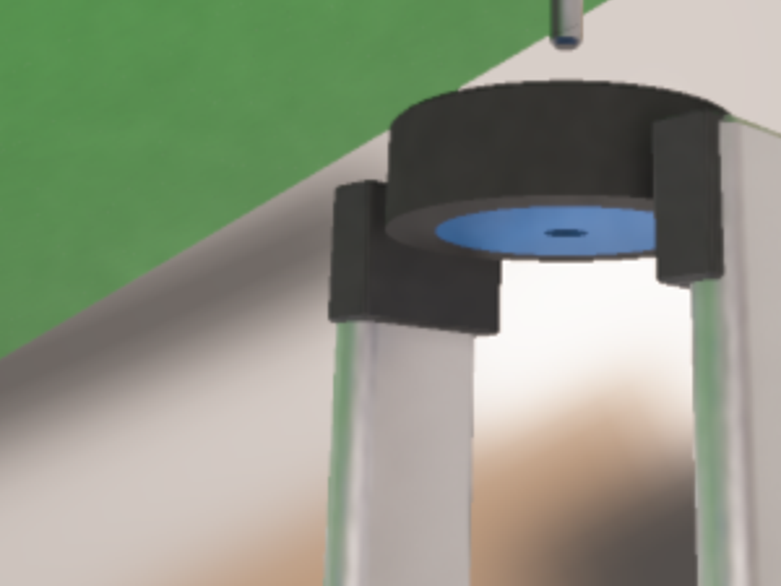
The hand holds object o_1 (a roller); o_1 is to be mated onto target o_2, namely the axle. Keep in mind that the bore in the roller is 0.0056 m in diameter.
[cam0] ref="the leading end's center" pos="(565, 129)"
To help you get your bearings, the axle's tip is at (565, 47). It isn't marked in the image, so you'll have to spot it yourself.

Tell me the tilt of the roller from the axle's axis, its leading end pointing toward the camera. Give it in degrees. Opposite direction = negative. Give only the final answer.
0

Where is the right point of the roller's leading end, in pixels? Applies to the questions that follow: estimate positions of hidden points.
(740, 129)

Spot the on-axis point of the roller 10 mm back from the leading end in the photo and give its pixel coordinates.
(565, 205)

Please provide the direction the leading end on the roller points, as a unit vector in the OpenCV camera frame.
[0.00, -0.96, 0.30]

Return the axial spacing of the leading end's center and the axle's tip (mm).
11.2

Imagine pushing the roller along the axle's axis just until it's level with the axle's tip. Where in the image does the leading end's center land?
(565, 47)

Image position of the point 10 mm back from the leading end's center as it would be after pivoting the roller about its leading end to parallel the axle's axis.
(565, 205)
